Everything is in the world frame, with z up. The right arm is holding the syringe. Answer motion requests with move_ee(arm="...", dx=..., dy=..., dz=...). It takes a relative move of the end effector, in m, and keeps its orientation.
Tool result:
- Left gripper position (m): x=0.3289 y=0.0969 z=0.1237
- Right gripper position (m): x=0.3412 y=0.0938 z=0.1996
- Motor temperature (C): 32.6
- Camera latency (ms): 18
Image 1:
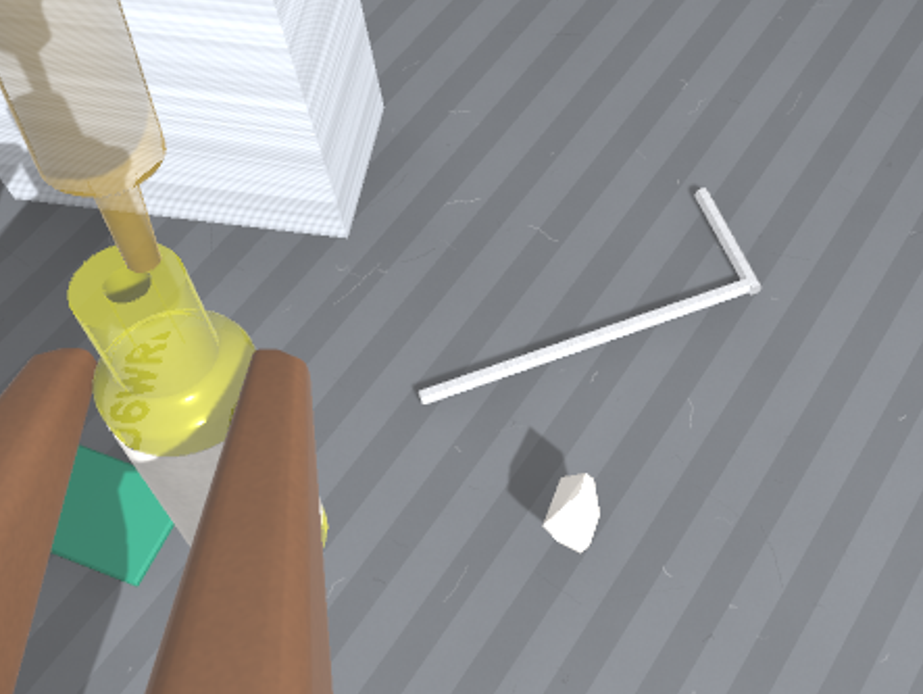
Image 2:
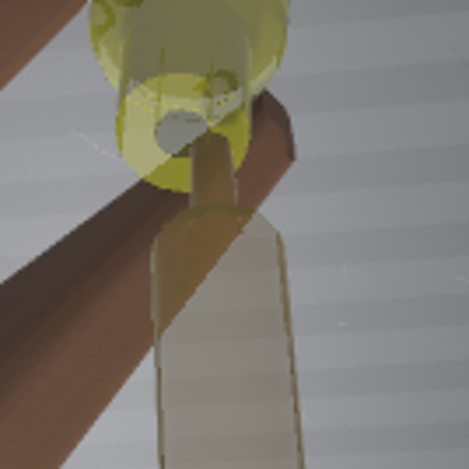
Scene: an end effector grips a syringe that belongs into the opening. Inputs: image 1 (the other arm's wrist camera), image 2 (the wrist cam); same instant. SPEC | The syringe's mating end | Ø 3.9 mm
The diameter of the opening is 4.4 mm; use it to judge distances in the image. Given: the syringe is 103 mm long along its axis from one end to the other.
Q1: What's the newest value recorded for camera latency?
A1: 18 ms

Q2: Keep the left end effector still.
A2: move_ee(arm="left", dx=0.0000, dy=0.0000, dz=0.0000)
